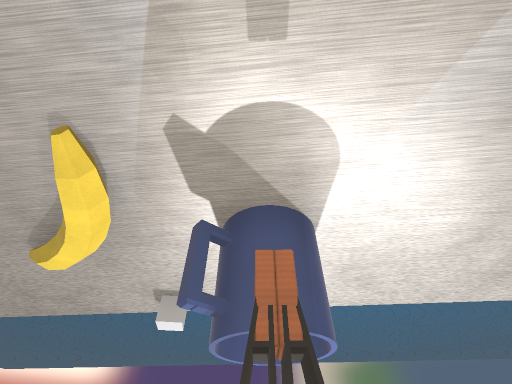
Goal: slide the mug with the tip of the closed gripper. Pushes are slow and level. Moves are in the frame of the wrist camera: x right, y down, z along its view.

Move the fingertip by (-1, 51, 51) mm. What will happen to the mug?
It slides along with almost no turn.

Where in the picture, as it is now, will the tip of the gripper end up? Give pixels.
(266, 319)

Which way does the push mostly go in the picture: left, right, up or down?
down

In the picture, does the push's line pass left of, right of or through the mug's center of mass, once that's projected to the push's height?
Through it

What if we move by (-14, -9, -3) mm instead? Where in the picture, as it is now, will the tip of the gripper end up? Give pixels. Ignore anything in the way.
(242, 241)

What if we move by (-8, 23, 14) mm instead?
(254, 299)

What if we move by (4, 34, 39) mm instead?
(274, 300)

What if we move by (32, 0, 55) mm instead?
(316, 238)
